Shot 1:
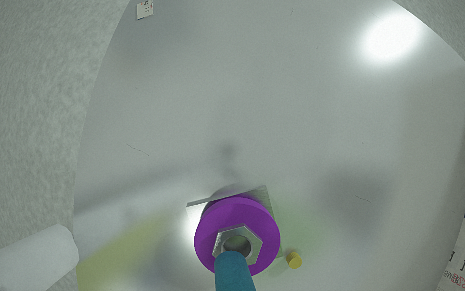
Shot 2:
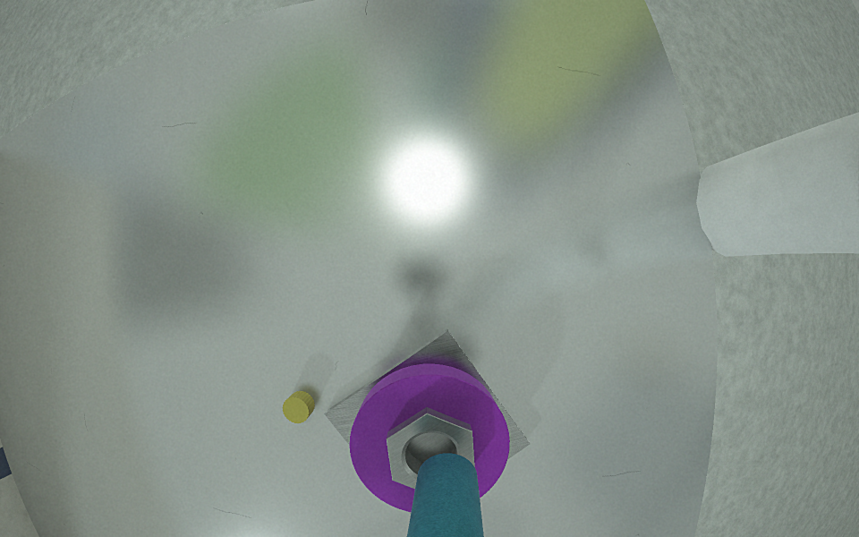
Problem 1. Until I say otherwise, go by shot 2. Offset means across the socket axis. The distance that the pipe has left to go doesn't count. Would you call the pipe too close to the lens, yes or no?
Yes

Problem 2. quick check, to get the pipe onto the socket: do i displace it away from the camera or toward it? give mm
away from the camera, 2 mm

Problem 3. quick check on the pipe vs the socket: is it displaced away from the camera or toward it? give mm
toward the camera, 2 mm

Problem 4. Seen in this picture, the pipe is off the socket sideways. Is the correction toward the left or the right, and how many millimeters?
Toward the left, 7 mm

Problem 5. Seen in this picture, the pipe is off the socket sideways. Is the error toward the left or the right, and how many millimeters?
Toward the right, 7 mm

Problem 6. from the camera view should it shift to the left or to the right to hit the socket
to the left

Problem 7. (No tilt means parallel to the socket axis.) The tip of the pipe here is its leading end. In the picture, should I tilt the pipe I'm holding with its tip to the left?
Yes

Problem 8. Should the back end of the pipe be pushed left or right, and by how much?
Right, 5°

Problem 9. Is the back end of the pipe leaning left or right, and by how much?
Left, 5°
